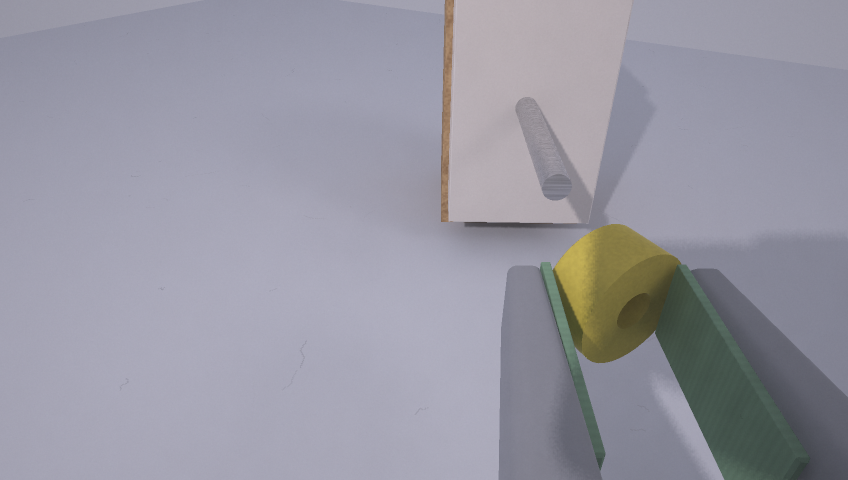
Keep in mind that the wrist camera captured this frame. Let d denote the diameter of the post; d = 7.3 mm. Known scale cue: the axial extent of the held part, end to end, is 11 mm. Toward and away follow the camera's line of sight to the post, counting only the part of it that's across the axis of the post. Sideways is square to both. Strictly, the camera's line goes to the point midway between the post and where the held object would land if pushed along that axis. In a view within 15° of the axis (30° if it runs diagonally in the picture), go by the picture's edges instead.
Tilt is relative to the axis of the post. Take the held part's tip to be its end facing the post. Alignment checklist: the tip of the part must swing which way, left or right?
right
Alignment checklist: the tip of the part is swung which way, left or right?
left
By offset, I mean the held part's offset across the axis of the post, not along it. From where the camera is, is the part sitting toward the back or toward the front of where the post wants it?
front
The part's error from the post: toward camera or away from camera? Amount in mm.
Toward camera, 0.6 mm.
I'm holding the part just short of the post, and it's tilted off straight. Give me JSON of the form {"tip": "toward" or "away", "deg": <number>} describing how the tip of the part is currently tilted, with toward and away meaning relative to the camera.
{"tip": "toward", "deg": 14}
